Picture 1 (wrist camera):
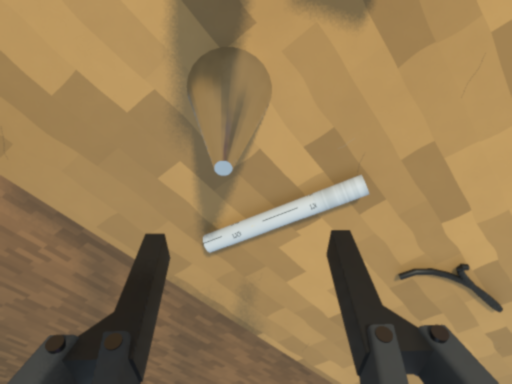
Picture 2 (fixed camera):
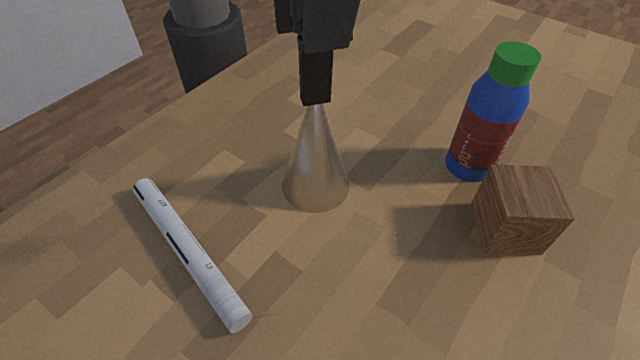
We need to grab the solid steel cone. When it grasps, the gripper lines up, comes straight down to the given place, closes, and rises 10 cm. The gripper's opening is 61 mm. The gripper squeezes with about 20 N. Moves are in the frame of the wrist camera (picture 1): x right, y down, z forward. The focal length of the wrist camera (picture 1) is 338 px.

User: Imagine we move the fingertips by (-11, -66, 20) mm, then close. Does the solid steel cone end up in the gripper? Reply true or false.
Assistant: false

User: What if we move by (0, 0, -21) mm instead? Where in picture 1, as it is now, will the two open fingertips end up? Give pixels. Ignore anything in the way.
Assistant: (150, 257) and (342, 253)

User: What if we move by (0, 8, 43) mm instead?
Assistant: (189, 249) and (310, 247)

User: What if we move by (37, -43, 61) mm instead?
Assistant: (263, 150) and (372, 149)
